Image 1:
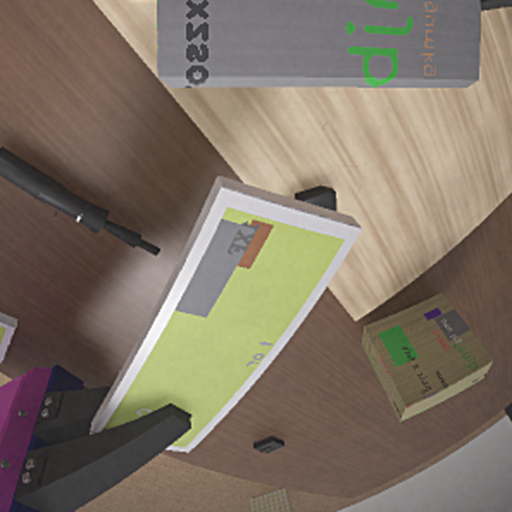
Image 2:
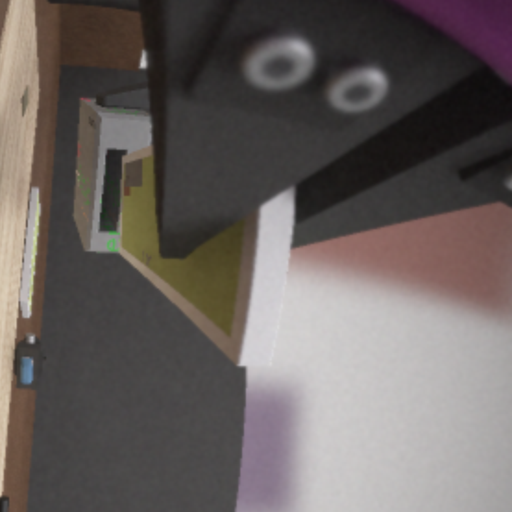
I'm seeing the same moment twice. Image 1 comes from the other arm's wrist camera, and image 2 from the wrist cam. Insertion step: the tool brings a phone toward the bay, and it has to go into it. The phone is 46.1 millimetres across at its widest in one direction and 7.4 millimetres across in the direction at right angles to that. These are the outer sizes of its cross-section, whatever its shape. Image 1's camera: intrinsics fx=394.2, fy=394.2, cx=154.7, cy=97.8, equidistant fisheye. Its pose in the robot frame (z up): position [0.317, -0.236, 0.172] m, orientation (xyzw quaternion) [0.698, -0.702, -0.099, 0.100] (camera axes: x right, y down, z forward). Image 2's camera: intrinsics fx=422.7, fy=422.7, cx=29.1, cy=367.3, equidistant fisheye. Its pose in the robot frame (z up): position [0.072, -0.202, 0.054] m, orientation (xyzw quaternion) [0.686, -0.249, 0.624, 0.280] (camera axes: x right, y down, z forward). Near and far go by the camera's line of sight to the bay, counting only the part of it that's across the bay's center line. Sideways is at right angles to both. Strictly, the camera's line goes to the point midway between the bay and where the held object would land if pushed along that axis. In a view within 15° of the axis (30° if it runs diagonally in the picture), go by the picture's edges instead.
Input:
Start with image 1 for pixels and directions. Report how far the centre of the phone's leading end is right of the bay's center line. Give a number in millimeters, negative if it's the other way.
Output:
-5.8

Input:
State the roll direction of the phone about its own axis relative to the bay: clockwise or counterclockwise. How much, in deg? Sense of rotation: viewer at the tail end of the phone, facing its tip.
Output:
1° counterclockwise

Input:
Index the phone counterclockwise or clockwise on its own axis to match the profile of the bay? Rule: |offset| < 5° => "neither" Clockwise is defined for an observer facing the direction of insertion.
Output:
neither

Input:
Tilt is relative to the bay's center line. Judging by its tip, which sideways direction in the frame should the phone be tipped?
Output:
Left

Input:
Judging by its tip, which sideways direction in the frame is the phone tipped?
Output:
Right
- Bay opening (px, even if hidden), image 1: x=325, y=80
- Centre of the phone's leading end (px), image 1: x=294, y=203
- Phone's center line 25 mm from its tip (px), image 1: x=256, y=272
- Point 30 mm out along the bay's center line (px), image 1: x=317, y=188
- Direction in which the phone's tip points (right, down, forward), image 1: [0.34, -0.92, -0.21]
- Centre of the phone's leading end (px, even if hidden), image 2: x=128, y=205
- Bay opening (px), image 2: x=112, y=192
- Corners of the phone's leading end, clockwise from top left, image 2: x=122, y=157, x=136, y=158, x=133, y=252, x=119, y=252
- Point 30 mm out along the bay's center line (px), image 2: x=125, y=213
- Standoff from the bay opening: 34.2 mm
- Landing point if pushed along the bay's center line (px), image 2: x=113, y=181
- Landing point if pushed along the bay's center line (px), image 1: x=303, y=79

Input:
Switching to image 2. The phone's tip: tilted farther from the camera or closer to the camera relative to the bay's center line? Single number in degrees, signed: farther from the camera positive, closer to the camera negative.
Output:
19

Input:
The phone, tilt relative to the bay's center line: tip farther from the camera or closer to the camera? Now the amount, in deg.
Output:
19° farther
